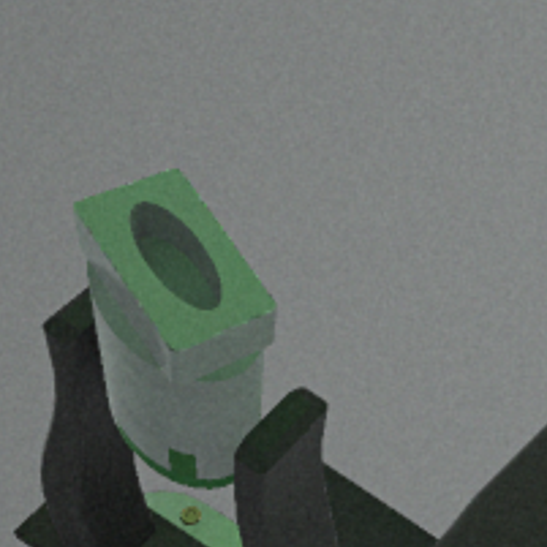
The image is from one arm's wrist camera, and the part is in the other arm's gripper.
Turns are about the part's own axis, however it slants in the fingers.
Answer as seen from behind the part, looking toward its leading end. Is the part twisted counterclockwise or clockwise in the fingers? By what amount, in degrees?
20° counterclockwise
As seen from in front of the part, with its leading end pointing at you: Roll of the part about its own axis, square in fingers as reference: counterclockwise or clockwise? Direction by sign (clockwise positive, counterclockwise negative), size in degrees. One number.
20
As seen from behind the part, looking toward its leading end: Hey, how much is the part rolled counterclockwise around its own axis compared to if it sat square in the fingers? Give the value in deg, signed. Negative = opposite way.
20
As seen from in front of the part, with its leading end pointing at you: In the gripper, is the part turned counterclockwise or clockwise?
Clockwise
